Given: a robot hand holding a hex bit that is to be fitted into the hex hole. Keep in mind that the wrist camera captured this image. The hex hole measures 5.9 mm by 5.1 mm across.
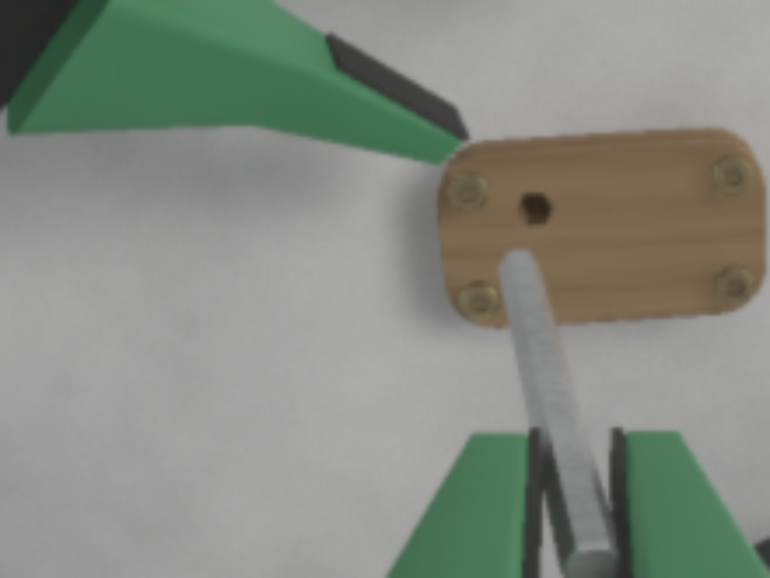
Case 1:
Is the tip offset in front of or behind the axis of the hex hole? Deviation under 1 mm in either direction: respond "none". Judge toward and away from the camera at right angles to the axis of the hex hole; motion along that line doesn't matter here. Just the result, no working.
In front
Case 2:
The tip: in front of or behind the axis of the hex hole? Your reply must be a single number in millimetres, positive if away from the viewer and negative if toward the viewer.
-5
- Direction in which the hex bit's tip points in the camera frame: [-0.17, -0.36, 0.92]
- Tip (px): (518, 267)
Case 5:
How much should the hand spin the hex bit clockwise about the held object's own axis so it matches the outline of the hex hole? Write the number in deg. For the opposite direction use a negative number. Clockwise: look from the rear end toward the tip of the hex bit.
-3.5
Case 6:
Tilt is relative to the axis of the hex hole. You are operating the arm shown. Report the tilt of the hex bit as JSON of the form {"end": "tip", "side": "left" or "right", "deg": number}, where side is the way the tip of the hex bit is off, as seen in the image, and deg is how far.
{"end": "tip", "side": "left", "deg": 7.1}
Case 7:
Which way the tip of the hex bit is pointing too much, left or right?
It points too much to the left.
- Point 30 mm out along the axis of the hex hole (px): (527, 278)
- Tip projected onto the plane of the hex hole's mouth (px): (529, 177)
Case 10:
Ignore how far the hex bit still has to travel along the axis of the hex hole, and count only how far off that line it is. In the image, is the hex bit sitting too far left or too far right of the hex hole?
Left
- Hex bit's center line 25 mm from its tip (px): (538, 348)
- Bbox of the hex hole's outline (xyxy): [516, 194, 551, 225]
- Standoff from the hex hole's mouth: 40 mm
